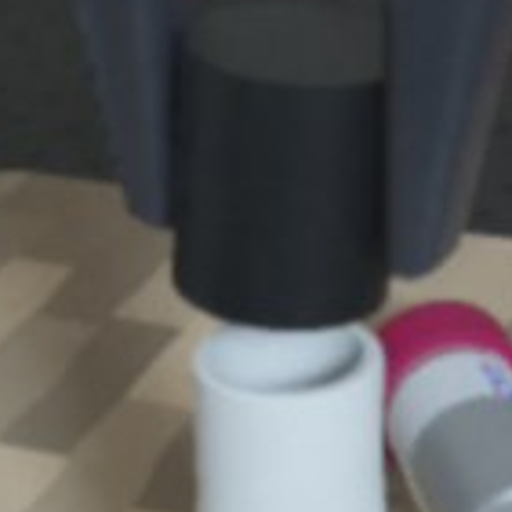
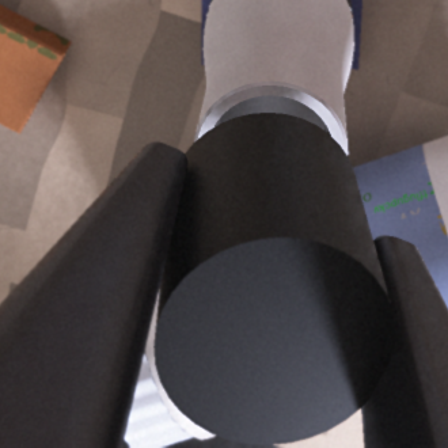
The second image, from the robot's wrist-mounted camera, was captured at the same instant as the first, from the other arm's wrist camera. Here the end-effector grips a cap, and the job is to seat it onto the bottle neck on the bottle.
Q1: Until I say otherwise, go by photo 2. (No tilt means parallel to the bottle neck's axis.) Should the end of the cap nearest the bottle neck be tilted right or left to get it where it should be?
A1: right

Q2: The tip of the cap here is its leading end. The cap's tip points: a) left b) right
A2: a

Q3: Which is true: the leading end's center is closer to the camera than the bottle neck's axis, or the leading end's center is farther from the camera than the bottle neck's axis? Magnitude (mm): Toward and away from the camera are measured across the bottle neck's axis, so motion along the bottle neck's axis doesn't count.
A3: Farther, 1 mm

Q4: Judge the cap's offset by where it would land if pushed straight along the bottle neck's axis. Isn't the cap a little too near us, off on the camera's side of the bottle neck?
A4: No

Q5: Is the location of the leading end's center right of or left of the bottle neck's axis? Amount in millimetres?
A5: 0 mm

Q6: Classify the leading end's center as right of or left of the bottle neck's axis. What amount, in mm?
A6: 0 mm

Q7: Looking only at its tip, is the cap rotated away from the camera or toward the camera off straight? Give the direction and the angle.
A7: Away from the camera, 2°

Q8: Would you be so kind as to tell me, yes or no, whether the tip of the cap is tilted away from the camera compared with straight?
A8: Yes
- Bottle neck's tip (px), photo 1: (287, 352)
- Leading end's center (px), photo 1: (280, 284)
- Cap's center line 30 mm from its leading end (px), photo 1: (298, 52)
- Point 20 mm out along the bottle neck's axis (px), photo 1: (284, 206)
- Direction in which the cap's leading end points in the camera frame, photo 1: [-0.09, 0.88, 0.47]
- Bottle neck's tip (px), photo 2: (270, 153)
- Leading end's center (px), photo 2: (264, 197)
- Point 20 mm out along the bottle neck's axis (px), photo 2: (265, 229)
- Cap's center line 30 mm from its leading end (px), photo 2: (275, 338)
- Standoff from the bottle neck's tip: 10 mm
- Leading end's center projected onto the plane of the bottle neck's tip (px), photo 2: (267, 161)
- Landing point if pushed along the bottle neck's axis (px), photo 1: (281, 357)
